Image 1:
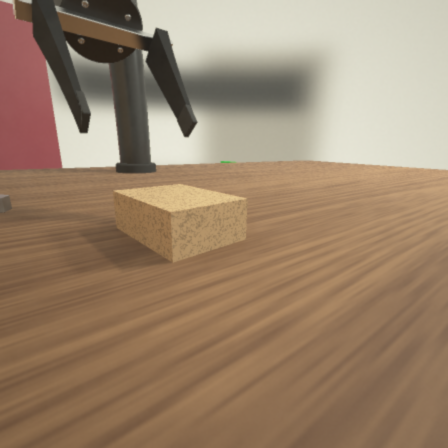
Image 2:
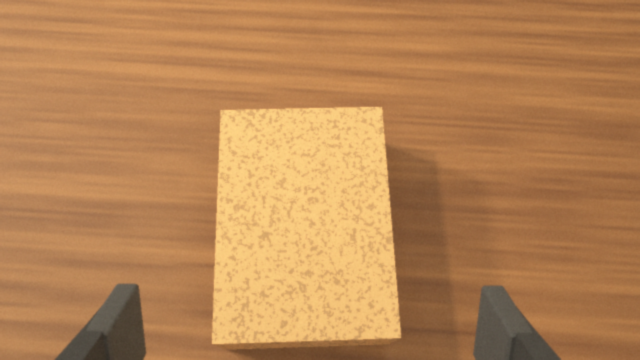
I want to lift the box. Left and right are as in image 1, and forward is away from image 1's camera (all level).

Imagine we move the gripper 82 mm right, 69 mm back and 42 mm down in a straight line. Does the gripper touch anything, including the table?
No
